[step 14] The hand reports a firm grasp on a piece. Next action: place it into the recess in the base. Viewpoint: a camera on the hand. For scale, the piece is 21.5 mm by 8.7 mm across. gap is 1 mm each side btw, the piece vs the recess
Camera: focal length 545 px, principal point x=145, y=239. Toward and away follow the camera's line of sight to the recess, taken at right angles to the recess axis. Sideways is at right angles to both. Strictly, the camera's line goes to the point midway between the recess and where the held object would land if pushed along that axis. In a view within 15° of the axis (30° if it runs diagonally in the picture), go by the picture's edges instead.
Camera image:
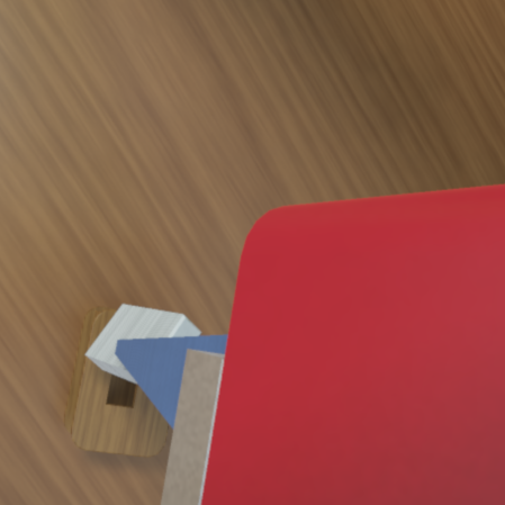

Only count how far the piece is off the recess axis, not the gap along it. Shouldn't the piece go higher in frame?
No

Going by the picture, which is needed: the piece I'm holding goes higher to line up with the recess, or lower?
lower

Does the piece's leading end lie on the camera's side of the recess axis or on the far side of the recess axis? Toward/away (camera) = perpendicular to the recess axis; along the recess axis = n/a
camera's side

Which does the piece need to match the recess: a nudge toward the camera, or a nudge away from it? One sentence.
It needs a nudge away from the camera.

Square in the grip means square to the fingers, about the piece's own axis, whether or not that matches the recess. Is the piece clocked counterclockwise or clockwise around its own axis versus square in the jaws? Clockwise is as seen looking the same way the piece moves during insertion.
clockwise

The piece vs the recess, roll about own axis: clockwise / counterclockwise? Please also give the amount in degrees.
clockwise, 29°

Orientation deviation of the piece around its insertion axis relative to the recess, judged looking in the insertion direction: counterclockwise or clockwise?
clockwise

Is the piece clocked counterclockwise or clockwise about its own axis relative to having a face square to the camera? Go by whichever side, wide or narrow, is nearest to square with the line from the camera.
clockwise

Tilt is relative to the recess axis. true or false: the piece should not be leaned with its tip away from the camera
false

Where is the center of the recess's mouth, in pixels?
x=125, y=374

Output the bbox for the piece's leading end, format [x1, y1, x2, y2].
[86, 306, 135, 366]

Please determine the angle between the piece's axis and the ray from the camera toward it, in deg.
29°

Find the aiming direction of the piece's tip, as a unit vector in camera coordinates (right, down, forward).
[-0.52, 0.02, 0.86]

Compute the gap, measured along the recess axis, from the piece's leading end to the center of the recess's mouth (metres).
0.0110 m

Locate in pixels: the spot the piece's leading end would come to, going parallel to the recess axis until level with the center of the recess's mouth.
x=104, y=332

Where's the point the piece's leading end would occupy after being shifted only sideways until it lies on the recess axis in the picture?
x=134, y=379

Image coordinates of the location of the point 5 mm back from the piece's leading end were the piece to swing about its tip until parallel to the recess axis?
x=115, y=337

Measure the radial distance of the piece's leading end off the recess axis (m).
0.0174 m
